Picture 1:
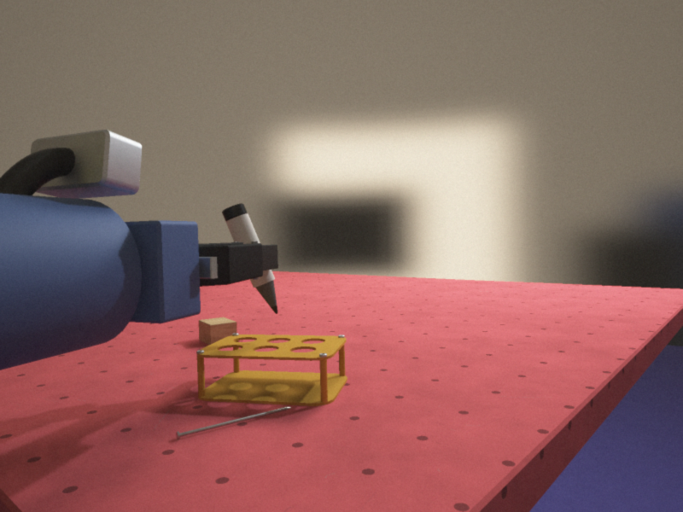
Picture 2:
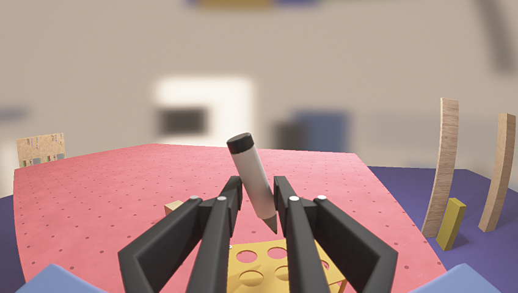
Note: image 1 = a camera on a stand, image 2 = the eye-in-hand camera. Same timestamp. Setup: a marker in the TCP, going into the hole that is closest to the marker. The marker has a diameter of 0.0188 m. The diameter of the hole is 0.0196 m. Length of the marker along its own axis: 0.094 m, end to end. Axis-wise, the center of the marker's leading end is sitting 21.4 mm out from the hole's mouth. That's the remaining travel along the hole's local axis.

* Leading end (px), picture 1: [277, 313]
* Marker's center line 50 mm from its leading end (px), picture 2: [258, 188]
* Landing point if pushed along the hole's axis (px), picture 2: [275, 251]
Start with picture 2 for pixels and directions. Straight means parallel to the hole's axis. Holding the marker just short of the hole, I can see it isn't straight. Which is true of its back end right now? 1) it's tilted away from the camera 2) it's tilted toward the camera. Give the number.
2
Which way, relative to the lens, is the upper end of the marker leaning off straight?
Toward the lens
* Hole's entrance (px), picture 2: [277, 252]
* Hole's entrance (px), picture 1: [278, 340]
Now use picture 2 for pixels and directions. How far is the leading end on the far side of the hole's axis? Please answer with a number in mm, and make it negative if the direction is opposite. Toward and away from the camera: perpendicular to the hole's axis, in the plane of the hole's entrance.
1
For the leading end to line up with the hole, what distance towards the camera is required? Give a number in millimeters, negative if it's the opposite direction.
1
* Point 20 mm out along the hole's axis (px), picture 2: [278, 235]
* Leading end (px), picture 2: [276, 233]
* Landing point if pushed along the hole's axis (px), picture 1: [277, 339]
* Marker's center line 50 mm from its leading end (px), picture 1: [253, 257]
